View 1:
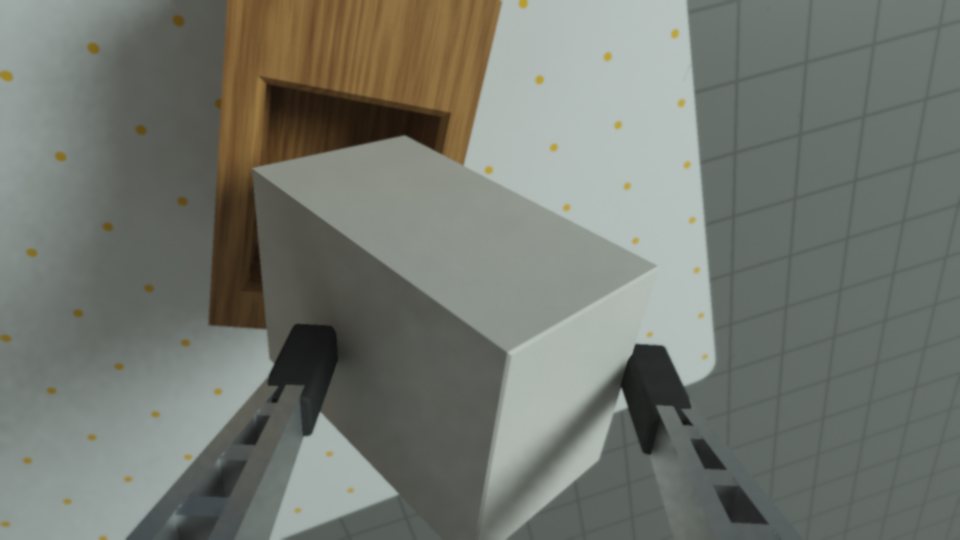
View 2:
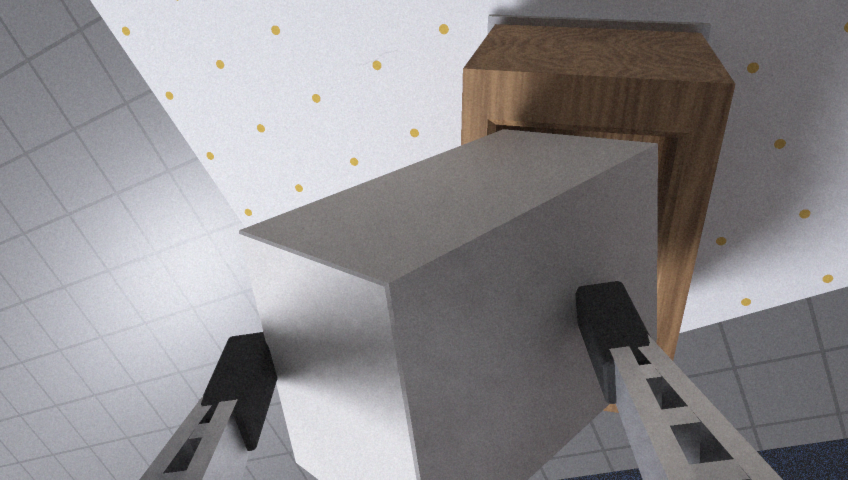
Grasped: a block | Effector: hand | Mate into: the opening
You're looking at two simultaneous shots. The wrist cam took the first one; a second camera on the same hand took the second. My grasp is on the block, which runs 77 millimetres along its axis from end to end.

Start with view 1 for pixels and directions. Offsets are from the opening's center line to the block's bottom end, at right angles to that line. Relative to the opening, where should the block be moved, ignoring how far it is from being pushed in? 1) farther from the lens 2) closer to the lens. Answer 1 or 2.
2
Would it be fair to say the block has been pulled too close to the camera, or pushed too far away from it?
pushed
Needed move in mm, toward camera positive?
5.5 mm
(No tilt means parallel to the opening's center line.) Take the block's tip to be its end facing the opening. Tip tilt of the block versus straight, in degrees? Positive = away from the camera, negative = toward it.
-7°
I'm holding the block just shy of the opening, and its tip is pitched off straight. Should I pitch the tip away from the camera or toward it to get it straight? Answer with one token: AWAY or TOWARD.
AWAY
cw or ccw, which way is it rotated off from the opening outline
ccw
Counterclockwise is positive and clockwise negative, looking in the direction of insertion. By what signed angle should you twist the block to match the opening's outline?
-10°
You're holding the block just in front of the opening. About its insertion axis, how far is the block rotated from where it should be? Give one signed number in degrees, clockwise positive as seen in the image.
-10°
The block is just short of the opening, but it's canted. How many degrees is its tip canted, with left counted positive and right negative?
+32°
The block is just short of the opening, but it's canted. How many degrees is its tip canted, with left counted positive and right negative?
+32°
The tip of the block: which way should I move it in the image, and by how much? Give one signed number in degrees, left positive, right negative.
-32°
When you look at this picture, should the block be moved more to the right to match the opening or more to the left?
right
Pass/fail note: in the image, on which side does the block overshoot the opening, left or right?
Left
